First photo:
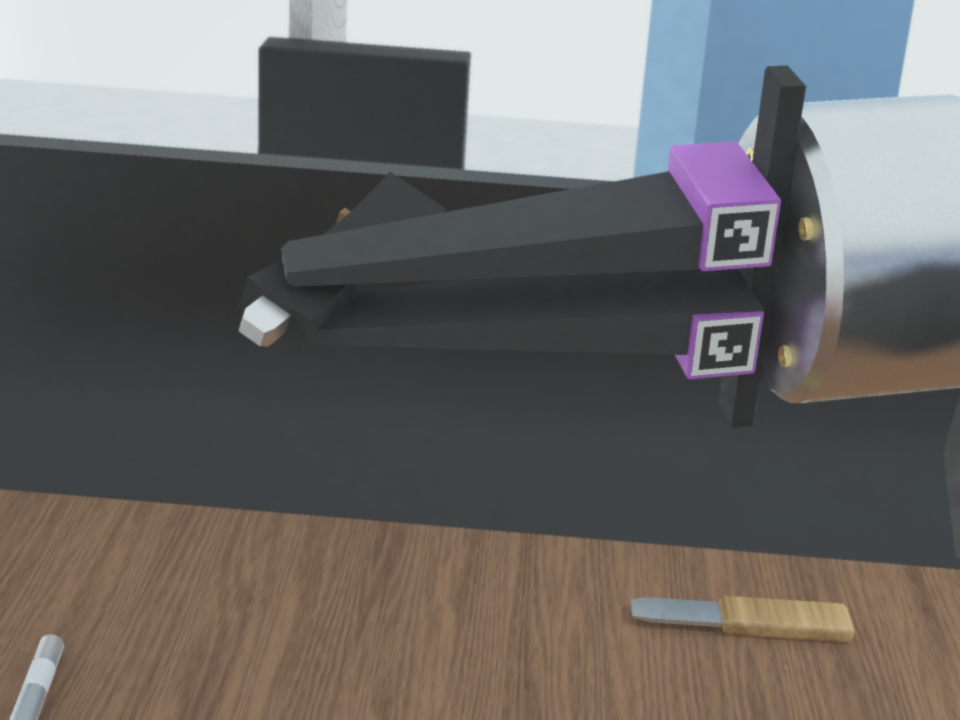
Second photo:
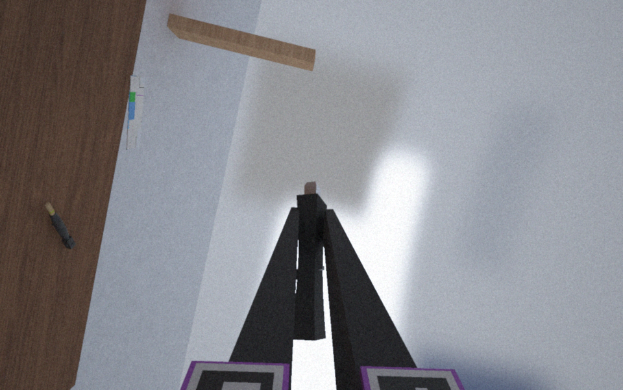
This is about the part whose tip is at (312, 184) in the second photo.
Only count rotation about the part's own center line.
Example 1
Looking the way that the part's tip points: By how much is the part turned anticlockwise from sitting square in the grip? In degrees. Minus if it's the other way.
20
